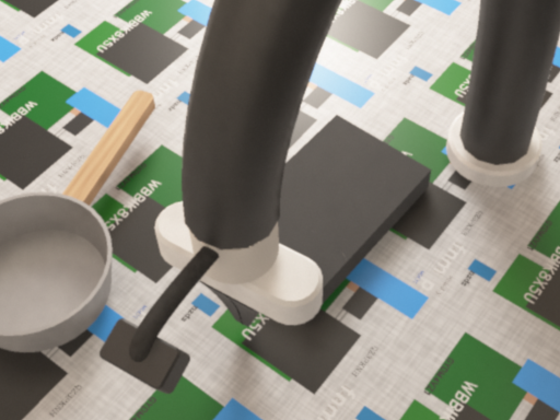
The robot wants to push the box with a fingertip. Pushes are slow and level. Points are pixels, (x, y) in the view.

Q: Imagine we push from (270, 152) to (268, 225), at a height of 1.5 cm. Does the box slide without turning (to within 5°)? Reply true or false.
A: false
